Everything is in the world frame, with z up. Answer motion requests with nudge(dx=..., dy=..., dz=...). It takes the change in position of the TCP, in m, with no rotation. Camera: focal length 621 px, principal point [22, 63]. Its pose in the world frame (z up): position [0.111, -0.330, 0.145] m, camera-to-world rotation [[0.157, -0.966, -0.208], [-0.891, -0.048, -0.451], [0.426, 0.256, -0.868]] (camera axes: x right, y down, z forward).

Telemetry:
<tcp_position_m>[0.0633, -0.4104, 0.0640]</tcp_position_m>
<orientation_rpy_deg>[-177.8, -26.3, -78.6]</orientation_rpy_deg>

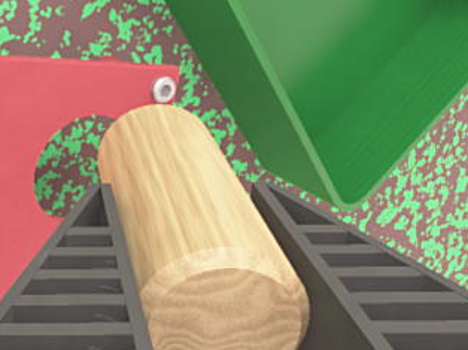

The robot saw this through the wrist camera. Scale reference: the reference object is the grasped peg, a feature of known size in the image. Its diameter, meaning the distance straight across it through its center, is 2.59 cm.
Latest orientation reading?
[-177.8, -26.3, -78.6]
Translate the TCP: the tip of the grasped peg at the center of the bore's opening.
nudge(dx=-0.0108, dy=0.0062, dz=-0.0157)
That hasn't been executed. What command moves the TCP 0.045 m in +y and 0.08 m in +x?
nudge(dx=0.0800, dy=0.0450, dz=0.0000)
